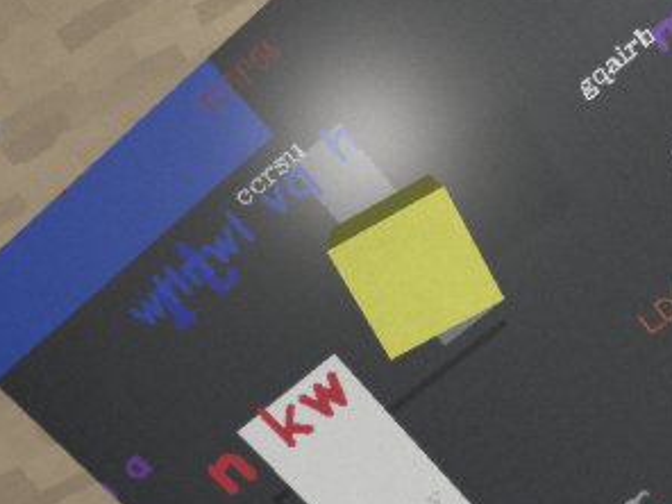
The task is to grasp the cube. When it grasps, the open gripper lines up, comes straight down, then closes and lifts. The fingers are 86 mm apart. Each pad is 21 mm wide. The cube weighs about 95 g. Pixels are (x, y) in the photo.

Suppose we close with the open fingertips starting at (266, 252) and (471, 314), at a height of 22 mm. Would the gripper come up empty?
Yes
